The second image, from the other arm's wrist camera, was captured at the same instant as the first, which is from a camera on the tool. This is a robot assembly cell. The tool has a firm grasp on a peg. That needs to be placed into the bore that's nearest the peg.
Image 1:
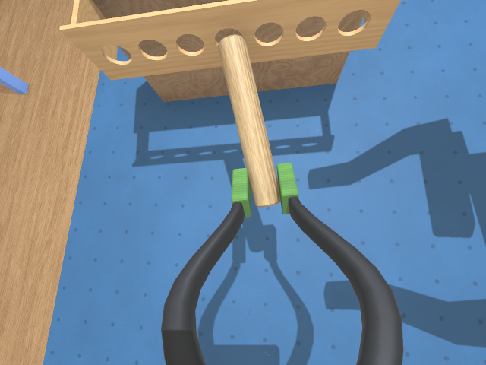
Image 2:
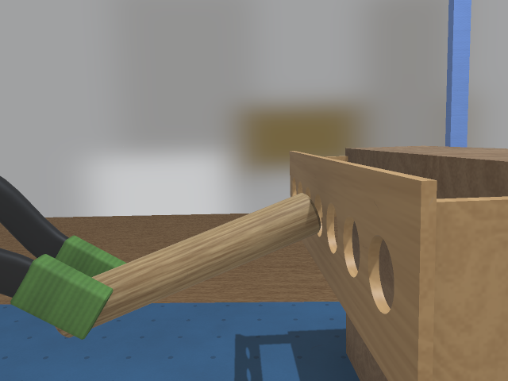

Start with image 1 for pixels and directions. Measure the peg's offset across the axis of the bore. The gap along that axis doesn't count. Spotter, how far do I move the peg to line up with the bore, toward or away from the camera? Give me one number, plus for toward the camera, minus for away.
-1.6 mm
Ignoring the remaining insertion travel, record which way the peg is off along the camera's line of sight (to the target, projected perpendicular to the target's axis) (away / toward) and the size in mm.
Toward, 1.6 mm
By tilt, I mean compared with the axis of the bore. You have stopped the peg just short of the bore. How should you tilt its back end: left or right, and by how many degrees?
Left, 12°
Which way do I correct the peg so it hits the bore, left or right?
left
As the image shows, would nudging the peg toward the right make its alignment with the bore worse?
Yes
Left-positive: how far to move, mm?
1.1 mm
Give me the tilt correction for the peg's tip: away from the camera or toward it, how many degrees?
Away from the camera, 17°
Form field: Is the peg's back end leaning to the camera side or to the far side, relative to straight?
The back end leans 17° to the far side.
